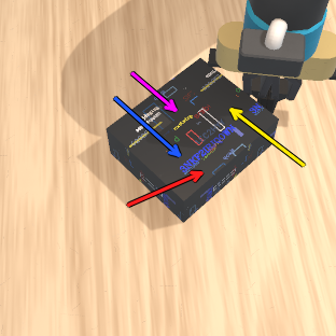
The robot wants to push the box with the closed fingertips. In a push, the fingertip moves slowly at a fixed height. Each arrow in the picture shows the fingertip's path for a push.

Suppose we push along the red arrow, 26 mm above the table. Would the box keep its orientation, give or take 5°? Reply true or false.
false
